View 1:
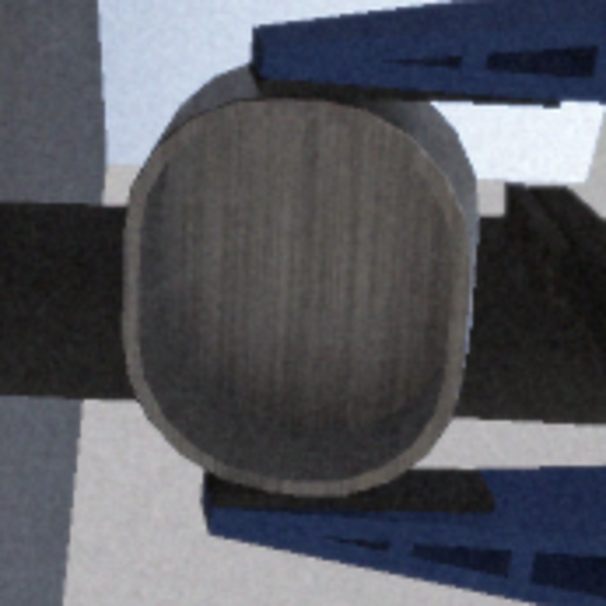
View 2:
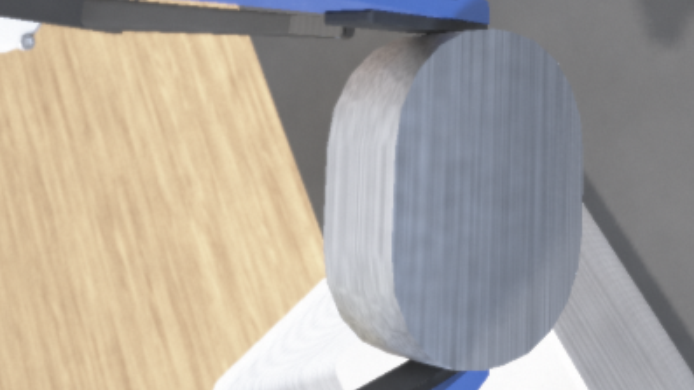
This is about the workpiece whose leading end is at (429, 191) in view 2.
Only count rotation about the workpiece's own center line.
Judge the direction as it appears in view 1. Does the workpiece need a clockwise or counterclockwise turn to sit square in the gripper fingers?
clockwise

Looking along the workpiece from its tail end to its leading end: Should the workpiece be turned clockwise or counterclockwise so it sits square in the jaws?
counterclockwise

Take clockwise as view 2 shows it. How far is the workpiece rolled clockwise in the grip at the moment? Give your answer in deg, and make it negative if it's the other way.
4

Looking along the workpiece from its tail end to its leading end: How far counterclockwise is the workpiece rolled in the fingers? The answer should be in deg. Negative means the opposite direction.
-4
